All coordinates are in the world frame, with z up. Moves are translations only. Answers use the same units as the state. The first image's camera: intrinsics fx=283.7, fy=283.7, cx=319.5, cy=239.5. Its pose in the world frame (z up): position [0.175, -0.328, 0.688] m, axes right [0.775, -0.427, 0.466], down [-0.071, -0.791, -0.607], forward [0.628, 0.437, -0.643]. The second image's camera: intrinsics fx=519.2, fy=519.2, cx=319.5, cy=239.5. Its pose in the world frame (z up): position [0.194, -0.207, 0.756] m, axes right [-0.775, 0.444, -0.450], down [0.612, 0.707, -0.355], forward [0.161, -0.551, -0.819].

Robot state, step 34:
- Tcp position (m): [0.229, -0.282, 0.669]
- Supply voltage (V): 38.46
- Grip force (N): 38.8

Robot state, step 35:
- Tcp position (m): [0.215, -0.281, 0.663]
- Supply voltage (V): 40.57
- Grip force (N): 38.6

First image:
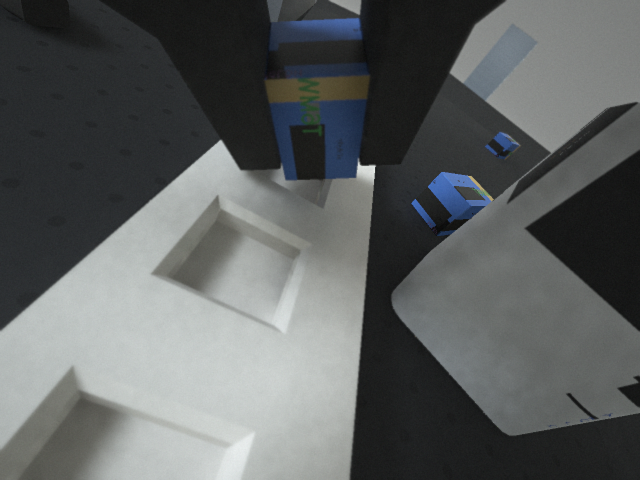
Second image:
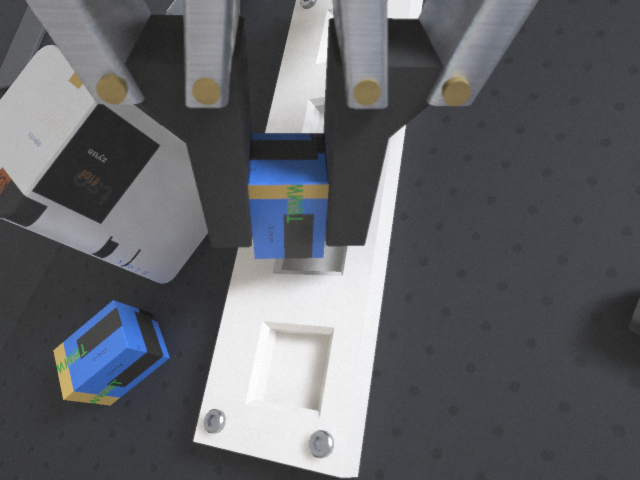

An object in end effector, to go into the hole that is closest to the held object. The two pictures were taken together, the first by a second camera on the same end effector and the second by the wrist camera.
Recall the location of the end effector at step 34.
[0.229, -0.282, 0.669]
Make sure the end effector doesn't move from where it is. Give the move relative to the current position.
[0.000, 0.000, 0.000]
